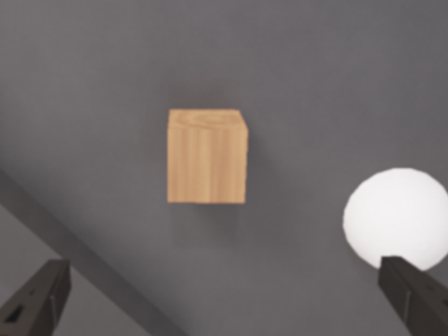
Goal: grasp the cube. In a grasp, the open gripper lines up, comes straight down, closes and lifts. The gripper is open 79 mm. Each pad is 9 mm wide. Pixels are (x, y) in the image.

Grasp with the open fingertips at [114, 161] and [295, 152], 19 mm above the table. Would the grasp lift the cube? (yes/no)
yes
